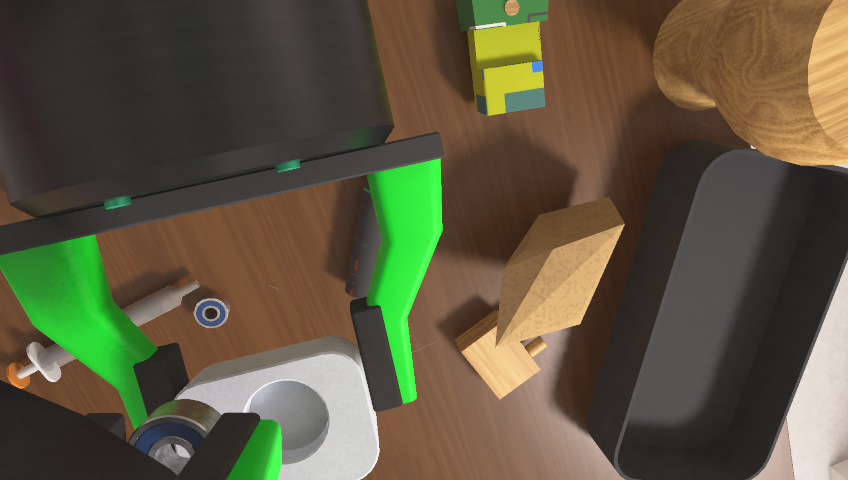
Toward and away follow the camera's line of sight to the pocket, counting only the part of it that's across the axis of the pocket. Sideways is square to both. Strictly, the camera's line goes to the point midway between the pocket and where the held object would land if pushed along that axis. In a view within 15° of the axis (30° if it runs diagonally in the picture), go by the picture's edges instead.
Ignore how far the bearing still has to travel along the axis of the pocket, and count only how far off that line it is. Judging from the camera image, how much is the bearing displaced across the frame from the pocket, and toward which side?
16.0 mm toward the left
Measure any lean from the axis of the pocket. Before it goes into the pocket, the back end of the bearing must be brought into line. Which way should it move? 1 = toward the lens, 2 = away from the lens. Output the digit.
1
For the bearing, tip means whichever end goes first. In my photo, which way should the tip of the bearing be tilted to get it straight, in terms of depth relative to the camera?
Away from the camera
